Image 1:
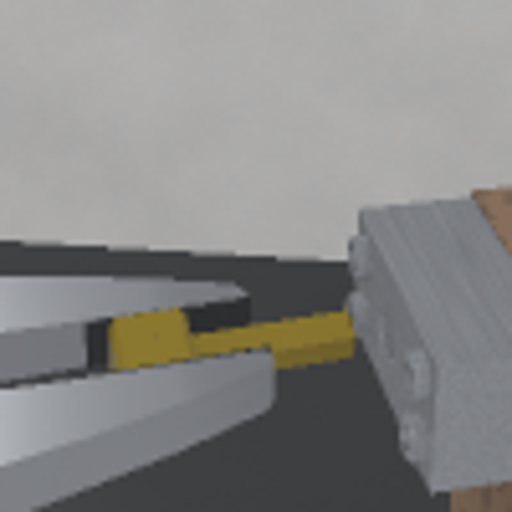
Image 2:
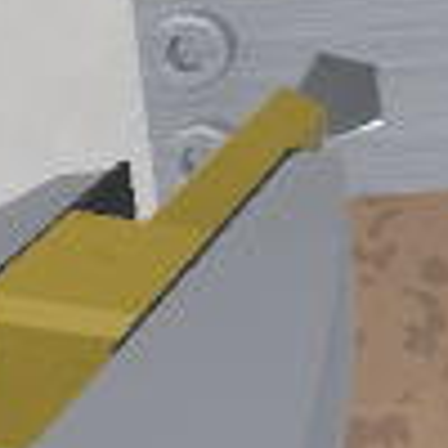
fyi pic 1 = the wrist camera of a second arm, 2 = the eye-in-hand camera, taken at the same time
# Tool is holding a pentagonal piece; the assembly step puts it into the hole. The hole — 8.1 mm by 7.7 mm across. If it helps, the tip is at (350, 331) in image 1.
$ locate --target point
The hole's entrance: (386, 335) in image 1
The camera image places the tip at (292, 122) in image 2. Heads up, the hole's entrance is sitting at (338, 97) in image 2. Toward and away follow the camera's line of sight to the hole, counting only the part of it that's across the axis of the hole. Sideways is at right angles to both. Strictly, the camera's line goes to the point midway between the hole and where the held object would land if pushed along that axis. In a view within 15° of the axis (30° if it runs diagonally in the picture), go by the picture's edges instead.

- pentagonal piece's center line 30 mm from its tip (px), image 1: (146, 365)
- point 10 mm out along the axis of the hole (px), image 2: (287, 149)
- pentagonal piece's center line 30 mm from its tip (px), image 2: (91, 343)
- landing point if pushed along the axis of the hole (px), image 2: (316, 98)
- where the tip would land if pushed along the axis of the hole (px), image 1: (382, 327)
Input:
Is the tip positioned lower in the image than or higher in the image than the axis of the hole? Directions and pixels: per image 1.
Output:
higher
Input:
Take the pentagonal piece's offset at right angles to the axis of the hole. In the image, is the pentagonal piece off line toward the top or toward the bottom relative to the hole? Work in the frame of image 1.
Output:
Toward the top
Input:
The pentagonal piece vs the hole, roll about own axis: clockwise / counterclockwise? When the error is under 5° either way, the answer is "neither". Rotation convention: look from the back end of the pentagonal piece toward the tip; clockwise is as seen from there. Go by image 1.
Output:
clockwise
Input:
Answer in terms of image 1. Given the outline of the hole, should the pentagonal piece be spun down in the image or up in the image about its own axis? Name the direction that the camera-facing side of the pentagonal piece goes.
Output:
up
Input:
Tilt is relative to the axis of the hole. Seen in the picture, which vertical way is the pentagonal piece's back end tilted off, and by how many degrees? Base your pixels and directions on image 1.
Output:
Down, 2°
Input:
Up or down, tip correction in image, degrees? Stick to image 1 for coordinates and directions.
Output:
Down 2°
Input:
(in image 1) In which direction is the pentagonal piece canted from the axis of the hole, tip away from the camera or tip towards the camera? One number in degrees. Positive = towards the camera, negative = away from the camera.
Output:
-1
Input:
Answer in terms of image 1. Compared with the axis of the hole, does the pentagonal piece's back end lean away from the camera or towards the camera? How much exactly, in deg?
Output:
towards, 1°
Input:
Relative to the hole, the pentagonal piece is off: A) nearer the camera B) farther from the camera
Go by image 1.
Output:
B
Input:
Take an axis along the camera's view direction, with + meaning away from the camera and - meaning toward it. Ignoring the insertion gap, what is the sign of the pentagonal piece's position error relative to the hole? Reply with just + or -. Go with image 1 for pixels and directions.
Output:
+
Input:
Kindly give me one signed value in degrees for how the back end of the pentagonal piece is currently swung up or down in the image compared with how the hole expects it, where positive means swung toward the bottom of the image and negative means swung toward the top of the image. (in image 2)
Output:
+2°
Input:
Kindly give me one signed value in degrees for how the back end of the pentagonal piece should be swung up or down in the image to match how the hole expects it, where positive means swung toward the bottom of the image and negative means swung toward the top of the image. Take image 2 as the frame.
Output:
-2°
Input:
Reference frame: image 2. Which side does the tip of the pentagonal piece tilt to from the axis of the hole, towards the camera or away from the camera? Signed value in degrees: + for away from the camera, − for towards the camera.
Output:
1
